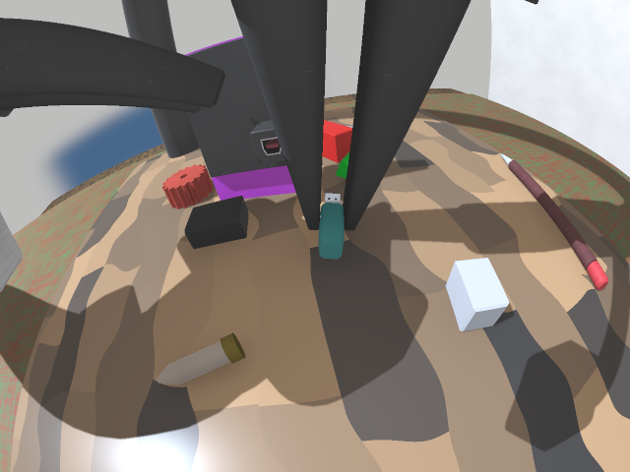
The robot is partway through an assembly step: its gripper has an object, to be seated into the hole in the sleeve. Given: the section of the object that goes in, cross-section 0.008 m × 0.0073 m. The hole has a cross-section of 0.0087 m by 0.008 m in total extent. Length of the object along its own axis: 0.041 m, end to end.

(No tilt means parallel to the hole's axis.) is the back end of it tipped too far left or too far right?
left
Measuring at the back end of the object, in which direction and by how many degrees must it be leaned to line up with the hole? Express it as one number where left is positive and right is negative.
-2°
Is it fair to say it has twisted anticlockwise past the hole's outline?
No
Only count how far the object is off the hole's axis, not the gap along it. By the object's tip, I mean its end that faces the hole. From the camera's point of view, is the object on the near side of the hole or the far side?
The far side.
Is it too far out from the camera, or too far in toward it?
Too far out from the camera, 25.2 mm.
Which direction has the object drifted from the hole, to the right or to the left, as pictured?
It has drifted to the right.
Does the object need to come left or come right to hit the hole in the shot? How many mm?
Left, 35.6 mm
